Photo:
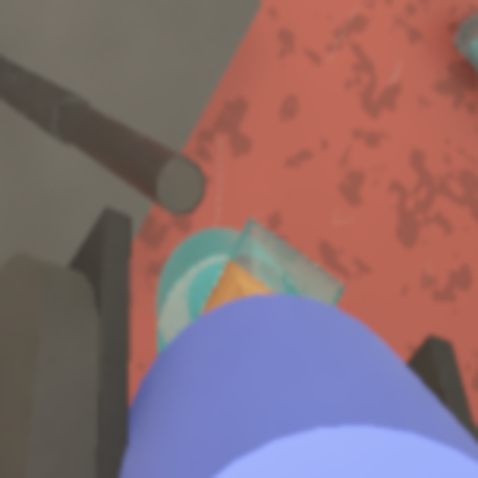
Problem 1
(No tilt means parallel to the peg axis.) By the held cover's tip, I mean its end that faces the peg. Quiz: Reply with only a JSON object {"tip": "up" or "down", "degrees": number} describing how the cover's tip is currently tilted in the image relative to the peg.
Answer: {"tip": "down", "degrees": 6}
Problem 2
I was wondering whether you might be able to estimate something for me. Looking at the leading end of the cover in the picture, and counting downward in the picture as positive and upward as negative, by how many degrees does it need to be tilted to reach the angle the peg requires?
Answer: -6°
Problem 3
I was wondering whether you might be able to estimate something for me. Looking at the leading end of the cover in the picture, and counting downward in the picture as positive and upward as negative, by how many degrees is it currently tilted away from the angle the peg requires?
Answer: +6°
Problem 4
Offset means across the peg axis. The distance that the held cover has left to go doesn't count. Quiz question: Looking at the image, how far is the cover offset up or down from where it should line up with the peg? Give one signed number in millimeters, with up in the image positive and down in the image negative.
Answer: -7.4 mm
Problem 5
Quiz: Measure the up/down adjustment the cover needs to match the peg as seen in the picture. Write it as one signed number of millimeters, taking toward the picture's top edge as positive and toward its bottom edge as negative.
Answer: +7.4 mm
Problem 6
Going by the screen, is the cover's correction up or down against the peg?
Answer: The correction is up on the screen.
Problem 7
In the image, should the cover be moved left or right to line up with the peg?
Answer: Right
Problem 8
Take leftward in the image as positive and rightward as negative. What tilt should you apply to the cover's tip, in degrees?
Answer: 17°
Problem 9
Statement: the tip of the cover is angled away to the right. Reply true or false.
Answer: true
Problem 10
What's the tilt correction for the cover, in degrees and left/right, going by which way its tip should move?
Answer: 17° left
